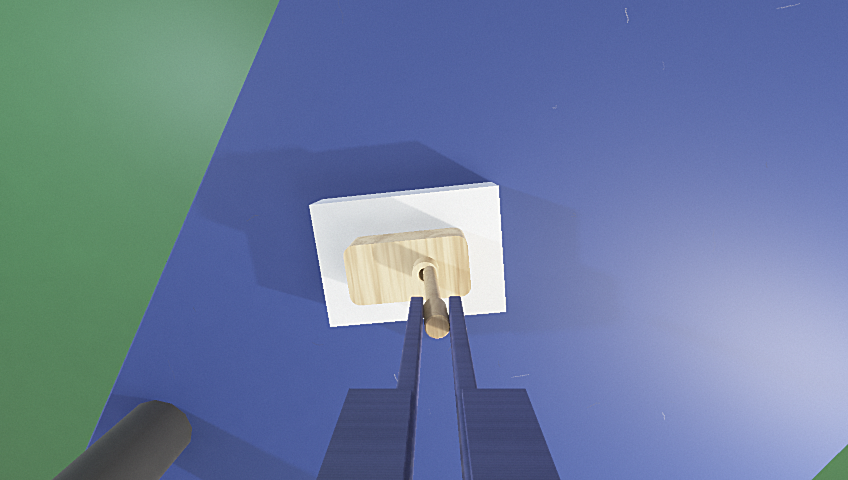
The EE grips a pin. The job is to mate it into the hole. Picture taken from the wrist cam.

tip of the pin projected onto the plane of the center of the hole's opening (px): (429, 265)
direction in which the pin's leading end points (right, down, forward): [-0.03, -0.26, 0.97]
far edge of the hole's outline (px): (424, 281)
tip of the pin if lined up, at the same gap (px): (424, 281)
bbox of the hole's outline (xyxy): [418, 268, 432, 281]
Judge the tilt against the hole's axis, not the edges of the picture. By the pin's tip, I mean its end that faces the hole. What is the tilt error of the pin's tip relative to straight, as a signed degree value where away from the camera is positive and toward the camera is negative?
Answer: -2°
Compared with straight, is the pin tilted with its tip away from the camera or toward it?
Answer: It's tilted with its tip toward the camera.
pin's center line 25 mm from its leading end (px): (432, 289)
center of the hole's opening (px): (425, 275)
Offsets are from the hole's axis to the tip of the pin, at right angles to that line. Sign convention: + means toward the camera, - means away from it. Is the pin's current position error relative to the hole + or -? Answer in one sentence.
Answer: The error is +.
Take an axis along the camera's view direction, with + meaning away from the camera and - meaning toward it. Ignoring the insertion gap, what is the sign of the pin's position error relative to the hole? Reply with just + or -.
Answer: -
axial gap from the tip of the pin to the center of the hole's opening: 11.6 mm
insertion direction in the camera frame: [0.03, -0.23, 0.97]
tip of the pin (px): (429, 271)
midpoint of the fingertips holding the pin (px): (435, 305)
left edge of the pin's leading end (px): (423, 271)
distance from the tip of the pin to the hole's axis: 6.2 mm
